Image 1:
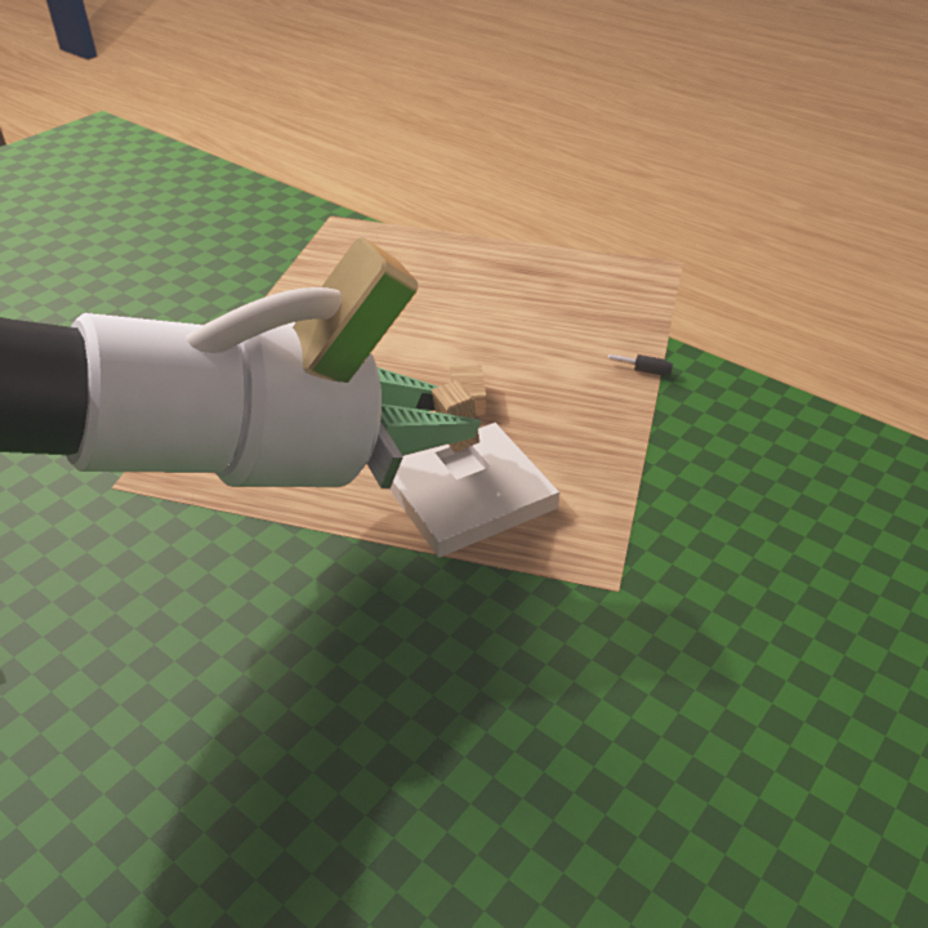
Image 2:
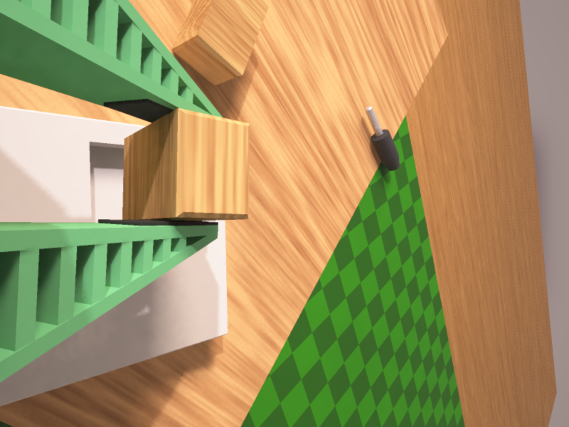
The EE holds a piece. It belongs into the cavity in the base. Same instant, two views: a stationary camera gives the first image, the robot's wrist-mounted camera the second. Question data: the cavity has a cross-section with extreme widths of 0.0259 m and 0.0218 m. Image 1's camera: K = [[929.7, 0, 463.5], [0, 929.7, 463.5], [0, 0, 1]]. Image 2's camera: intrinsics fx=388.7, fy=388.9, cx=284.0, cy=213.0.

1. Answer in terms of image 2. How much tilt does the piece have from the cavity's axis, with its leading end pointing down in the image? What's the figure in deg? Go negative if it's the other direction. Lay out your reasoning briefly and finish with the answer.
Leading end at (153, 182)
30 mm back along its center line: (211, 168)
If it were straight, that would be at (225, 174)
The difference has a component of 7.6 px up in the image
At about 5.04 px/mm, that's 7.6 / 5.04 = 1.5 mm
Its tail end leans asin(1.5 / 30) = 3° that way, so its leading end points down in the image
Final answer: 3
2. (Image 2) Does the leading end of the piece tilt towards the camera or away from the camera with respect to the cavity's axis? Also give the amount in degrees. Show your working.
If it were straight, the piece would be seen about 28° from end-on
It's seen about 22° from end-on
Its tail end leans 28 - 22 = 6° towards the camera, so its leading end points away from the camera
Final answer: 6 degrees away
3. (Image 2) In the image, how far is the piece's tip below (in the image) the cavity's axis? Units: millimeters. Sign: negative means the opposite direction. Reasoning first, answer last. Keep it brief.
Leading end at (153, 182), cavity at (131, 191)
Gap along the axis ≈ 13.9 mm
Pushed straight in, it lands at (129, 184)
Its miss has a component of 6.6 px up in the image
Scale that way ≈ 3.57 px/mm
Offset = 6.6 / 3.57 = 1.8 mm
Final answer: -1.8
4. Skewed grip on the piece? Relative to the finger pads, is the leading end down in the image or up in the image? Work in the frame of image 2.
Down
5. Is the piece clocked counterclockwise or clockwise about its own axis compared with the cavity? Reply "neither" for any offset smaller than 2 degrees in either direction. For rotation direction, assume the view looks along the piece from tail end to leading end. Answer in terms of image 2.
Clockwise
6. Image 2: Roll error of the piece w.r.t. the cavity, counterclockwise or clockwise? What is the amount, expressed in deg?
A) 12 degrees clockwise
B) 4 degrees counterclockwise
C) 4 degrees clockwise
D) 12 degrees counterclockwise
C
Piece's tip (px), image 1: (459, 439)
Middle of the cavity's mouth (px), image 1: (462, 459)
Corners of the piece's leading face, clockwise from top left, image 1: (441, 434), (464, 425), (478, 443), (455, 452)
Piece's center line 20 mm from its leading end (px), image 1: (455, 411)
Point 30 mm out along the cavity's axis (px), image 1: (462, 418)
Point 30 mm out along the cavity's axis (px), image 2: (189, 186)
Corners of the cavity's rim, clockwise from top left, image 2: (89, 141), (165, 148), (167, 234), (92, 240)
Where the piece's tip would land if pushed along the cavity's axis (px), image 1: (460, 457)
